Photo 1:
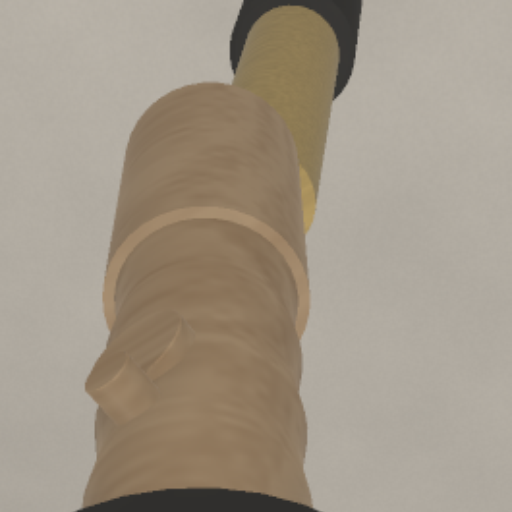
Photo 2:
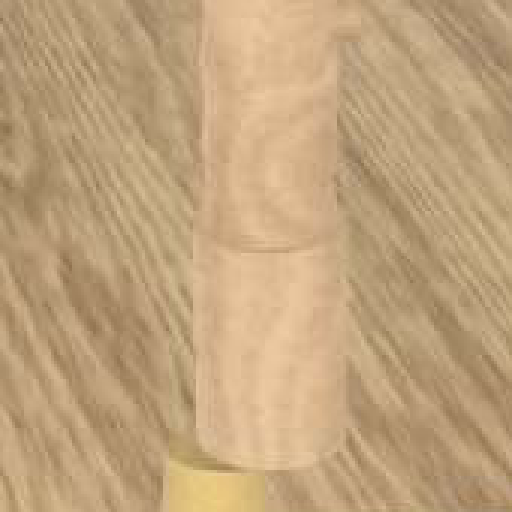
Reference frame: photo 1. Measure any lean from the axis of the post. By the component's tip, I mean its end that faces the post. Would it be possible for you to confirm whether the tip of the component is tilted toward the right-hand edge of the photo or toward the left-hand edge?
It is tilted toward the left-hand edge.

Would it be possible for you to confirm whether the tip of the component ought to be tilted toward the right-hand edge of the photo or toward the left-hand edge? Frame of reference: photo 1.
It ought to be tilted toward the right-hand edge.

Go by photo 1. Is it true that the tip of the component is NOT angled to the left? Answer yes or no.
no

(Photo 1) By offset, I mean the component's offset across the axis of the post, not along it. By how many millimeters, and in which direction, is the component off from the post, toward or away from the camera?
2.4 mm toward the camera

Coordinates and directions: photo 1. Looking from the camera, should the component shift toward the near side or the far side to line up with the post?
Far side

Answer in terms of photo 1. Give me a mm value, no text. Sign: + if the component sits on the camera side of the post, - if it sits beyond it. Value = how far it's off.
2.4

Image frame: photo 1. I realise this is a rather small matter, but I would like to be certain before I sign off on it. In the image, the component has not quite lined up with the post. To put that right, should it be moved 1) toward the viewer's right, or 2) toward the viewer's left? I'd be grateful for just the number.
1
